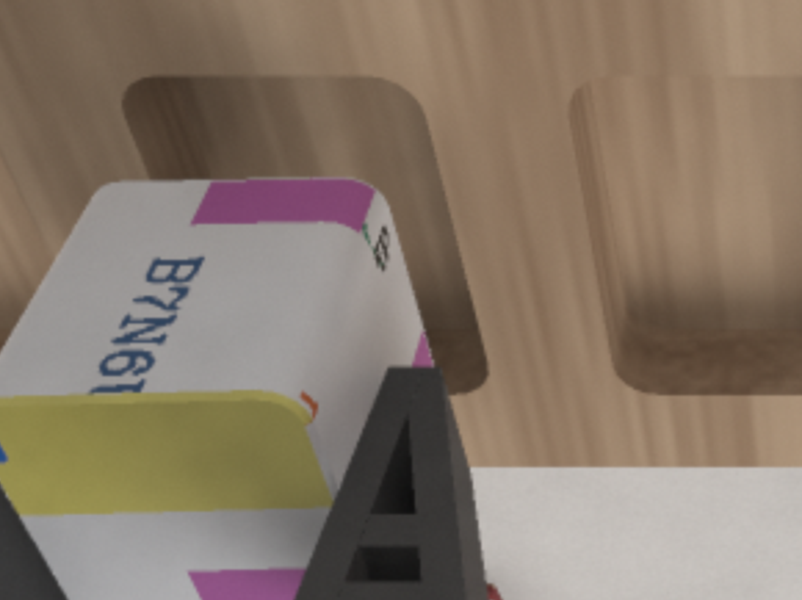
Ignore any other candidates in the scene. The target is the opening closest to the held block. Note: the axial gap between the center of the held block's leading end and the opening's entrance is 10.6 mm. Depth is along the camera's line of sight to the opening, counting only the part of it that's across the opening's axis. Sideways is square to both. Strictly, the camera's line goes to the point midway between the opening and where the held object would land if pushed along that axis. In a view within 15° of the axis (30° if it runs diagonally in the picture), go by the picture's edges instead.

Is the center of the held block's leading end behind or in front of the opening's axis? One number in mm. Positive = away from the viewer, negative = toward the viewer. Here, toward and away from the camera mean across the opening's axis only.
+1.8
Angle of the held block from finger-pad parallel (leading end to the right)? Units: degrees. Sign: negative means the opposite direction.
-2.1
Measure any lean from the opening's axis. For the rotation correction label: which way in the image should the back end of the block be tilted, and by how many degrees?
Left, 1.7°
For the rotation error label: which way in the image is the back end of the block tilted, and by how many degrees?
Right, 1.7°
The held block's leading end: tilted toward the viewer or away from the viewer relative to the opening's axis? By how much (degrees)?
1.1° away
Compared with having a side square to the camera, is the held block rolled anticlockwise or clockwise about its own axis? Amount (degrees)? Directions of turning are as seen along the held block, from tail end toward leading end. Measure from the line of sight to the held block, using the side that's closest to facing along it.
28.6° anticlockwise
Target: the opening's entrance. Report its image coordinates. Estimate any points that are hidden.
[319, 249]
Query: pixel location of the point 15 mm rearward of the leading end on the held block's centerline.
[245, 458]
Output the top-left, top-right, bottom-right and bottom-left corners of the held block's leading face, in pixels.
[90, 183], [376, 177], [460, 469], [219, 475]
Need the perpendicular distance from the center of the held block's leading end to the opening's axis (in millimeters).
2.1
